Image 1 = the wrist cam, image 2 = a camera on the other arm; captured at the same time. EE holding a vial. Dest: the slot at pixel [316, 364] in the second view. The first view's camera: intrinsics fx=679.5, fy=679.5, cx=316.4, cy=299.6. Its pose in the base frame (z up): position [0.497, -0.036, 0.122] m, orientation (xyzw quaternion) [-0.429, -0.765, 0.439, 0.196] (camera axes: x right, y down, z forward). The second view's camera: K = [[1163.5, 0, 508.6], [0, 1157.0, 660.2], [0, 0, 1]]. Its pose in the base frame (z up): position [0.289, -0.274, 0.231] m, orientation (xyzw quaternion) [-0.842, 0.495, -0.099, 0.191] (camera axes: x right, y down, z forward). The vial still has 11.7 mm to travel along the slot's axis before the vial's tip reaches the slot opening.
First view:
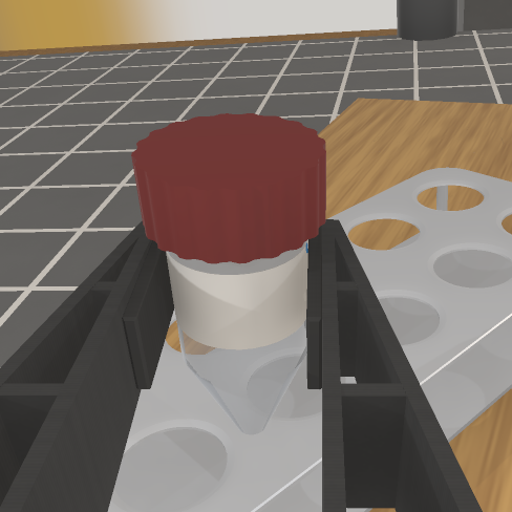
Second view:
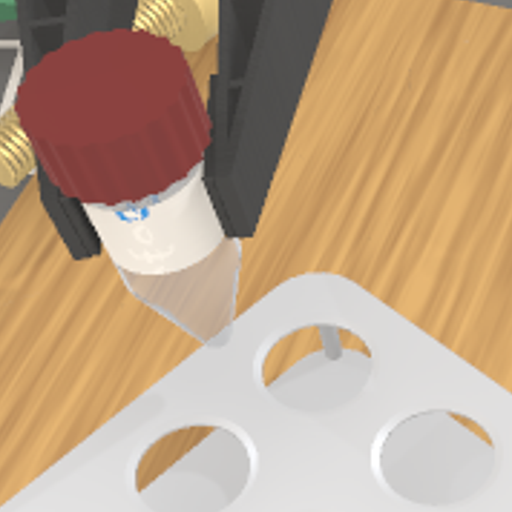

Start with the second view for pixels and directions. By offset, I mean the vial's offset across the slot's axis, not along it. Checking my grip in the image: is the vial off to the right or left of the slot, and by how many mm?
Left, 20.5 mm

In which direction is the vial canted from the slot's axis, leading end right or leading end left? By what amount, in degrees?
4° right

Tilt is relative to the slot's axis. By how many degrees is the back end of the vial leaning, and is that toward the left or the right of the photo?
4°, toward the left.

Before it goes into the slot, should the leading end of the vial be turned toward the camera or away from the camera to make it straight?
away
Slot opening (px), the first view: (170, 463)
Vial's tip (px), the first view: (252, 424)
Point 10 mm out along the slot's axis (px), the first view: (161, 433)
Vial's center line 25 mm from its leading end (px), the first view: (245, 338)
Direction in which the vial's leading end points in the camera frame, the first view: [0.00, 0.82, 0.58]
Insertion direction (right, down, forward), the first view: [0.08, 0.84, 0.54]
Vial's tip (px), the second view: (217, 337)
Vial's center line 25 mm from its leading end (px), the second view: (180, 256)
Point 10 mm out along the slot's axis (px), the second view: (309, 336)
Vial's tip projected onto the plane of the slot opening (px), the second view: (229, 369)
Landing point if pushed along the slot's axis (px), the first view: (258, 460)

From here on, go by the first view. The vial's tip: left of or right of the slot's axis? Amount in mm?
20.3 mm right

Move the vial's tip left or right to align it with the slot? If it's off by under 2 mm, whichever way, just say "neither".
Left
